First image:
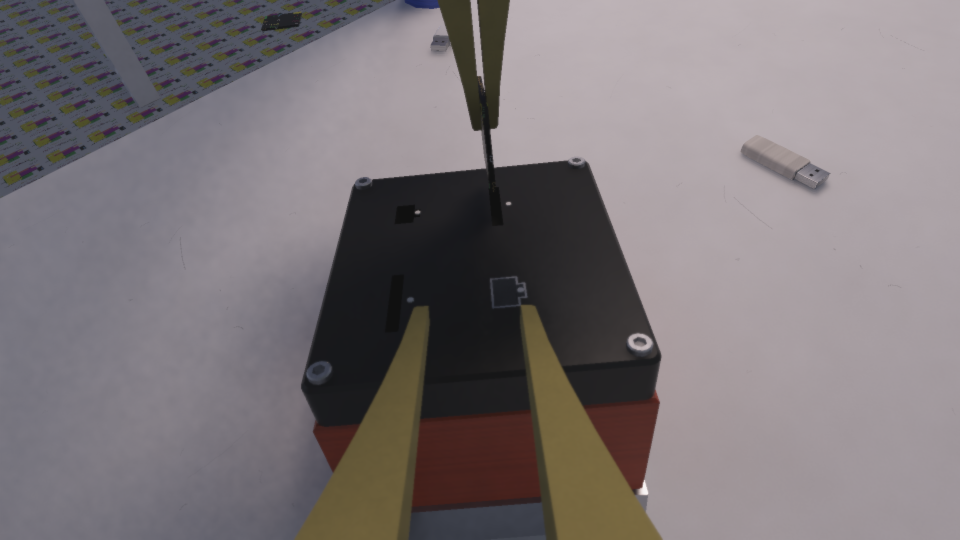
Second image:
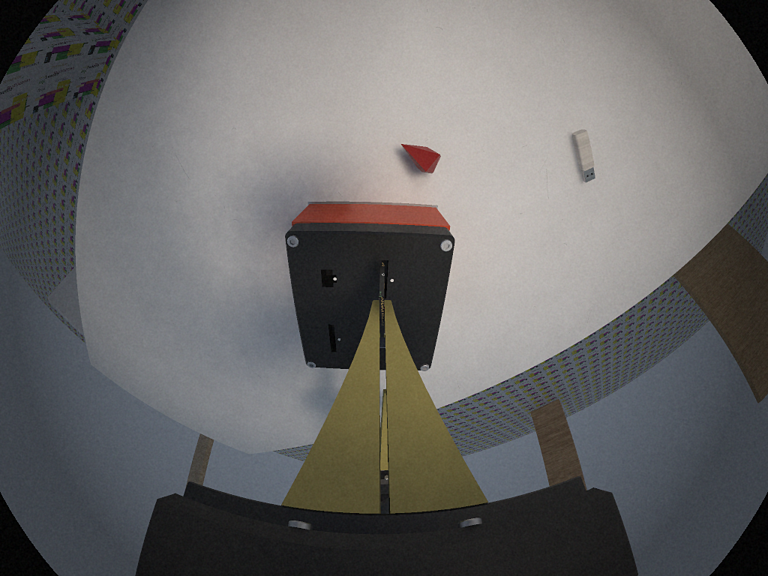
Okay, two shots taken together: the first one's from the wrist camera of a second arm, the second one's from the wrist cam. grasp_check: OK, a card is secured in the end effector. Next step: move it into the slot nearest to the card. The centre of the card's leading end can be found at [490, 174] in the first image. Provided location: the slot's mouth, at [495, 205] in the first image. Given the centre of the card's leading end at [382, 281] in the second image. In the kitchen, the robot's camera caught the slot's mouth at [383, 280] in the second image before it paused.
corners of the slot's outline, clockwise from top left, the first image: [488, 187], [498, 186], [503, 225], [492, 226]
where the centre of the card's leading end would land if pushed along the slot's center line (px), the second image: [382, 272]
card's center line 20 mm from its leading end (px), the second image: [382, 302]
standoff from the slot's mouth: 10.6 mm

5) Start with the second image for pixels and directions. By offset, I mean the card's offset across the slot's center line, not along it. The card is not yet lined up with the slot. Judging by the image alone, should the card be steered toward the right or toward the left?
Toward the right
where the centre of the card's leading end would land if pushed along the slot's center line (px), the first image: [492, 198]
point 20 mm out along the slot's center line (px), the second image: [384, 298]

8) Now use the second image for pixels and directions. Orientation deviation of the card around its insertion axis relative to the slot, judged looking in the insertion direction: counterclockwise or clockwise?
counterclockwise

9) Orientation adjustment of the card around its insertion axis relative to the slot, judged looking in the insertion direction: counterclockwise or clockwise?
clockwise
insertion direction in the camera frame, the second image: [-0.01, -0.52, 0.86]
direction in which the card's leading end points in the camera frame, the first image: [0.11, 0.73, 0.67]

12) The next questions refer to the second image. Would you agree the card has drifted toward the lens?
Yes
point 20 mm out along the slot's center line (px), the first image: [491, 157]
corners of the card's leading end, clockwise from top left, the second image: [380, 262], [384, 262], [384, 299], [381, 299]

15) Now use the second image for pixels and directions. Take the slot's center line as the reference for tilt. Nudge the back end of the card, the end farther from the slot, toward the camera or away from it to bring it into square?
Toward the camera
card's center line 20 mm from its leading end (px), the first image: [484, 124]

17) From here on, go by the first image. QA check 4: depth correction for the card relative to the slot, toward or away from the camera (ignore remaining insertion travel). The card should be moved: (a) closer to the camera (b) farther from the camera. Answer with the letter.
a

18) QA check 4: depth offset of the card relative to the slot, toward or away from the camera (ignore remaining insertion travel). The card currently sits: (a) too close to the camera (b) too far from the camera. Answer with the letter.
b
